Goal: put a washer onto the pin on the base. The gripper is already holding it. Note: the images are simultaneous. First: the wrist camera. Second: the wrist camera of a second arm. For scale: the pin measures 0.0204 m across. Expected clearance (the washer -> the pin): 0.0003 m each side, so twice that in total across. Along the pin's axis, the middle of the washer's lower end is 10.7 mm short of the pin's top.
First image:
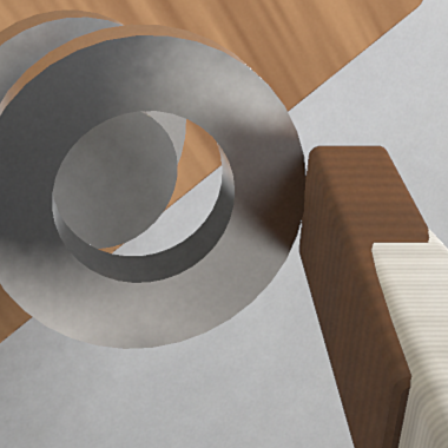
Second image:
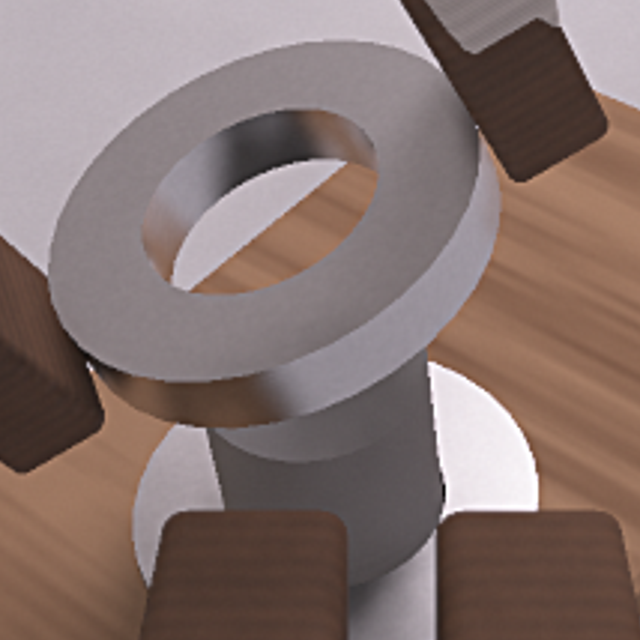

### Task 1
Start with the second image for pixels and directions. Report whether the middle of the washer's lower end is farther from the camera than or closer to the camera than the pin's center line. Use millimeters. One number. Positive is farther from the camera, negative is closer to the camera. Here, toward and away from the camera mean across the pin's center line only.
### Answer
4.6
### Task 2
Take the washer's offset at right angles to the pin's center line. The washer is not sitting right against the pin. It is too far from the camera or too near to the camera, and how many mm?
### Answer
Too far from the camera, by 4.6 mm.
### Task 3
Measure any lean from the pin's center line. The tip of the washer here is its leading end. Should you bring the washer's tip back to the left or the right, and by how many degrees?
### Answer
The left, 13°
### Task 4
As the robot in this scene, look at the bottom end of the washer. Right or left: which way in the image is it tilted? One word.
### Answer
right
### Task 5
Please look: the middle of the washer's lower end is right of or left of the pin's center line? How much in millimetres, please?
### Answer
0.4 mm left
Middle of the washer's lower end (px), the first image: x=137, y=177
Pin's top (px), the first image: x=108, y=179
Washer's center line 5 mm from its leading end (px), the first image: x=143, y=194
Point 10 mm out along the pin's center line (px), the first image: x=134, y=209
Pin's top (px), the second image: x=312, y=372
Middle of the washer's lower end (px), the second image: x=286, y=248
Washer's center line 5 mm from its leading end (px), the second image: x=264, y=209
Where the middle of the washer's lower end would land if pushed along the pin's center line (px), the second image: x=301, y=336
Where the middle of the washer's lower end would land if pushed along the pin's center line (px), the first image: x=110, y=147
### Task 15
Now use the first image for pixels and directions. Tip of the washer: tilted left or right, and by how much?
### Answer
Right by 13°
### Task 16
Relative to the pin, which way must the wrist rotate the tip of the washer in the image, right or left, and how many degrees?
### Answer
Left, 13 degrees
